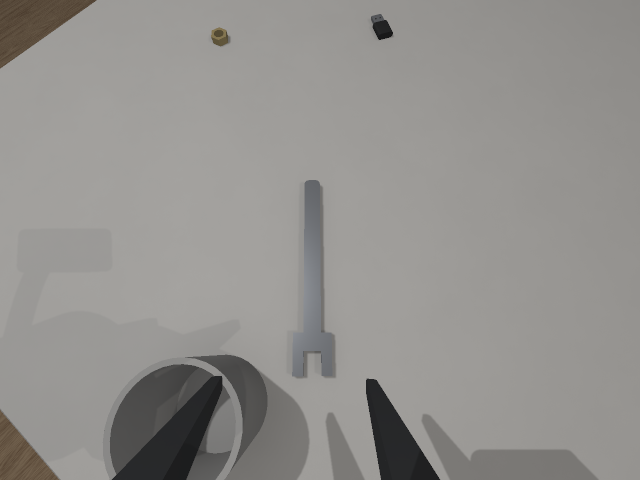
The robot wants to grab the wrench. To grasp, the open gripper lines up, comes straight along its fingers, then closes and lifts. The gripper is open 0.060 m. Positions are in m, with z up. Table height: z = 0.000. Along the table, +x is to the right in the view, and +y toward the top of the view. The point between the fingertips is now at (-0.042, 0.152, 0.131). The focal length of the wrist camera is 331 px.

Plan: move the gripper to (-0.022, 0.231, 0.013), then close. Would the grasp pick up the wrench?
No

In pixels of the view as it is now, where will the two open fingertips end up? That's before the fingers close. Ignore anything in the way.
(294, 264) and (366, 266)

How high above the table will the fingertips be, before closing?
0.013 m

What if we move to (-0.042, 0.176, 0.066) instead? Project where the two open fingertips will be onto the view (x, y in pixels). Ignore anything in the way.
(254, 330) and (350, 331)

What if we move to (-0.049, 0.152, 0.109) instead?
(220, 377) and (344, 379)

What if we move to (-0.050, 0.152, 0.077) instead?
(233, 373) and (338, 374)

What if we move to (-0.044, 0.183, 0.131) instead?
(224, 306) and (359, 309)
